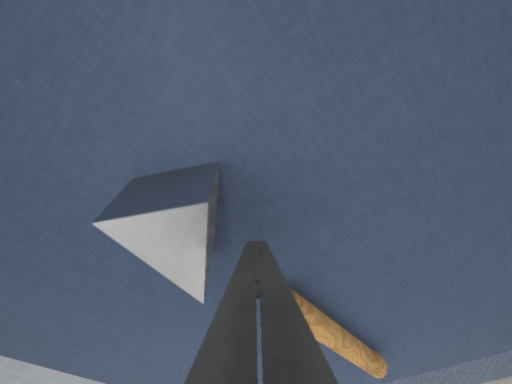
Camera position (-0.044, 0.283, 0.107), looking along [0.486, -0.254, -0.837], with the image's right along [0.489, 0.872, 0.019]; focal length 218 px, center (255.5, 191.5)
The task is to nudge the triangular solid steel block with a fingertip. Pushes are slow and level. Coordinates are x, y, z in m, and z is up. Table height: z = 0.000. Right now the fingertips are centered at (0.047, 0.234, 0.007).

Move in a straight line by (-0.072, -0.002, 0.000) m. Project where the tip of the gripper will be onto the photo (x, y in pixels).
(181, 153)

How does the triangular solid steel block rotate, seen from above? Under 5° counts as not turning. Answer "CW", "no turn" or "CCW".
CCW

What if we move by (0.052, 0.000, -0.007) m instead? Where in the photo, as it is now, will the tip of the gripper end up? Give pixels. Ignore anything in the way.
(288, 275)

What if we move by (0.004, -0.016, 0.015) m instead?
(237, 273)
